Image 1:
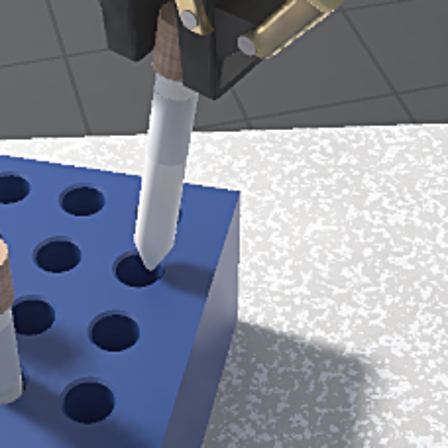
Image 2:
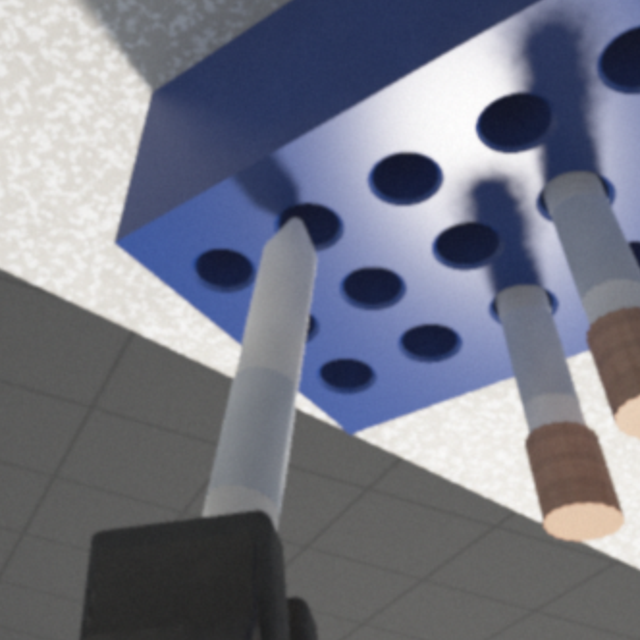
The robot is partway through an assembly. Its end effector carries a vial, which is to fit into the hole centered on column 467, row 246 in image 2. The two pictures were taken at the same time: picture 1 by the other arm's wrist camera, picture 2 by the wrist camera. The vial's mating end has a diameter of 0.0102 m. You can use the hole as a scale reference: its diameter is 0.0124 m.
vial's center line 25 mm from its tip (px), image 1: (160, 194)
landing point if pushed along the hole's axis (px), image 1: (150, 267)
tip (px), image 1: (150, 266)
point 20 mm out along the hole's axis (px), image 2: (487, 331)
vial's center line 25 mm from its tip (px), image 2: (277, 321)
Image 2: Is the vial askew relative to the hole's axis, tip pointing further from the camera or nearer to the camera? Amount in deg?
further, 5°
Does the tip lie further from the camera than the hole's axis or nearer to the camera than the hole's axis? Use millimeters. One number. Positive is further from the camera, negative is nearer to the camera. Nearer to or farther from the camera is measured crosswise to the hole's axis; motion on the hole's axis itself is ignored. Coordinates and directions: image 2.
-10.7
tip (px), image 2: (296, 223)
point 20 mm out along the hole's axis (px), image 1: (23, 259)
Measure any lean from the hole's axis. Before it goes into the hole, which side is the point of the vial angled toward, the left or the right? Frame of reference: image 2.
It's angled toward the right.
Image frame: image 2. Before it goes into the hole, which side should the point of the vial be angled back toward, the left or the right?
It should be angled back toward the left.
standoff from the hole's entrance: 0.3 mm
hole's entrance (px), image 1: (31, 314)
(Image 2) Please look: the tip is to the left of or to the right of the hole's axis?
left
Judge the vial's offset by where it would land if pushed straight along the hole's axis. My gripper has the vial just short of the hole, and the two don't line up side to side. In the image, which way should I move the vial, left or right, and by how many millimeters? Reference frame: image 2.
Right, 32.7 mm
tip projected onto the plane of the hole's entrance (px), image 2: (296, 221)
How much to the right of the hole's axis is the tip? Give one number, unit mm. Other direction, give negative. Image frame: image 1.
31.9
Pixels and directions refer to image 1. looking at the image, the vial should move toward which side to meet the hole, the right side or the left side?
the left side
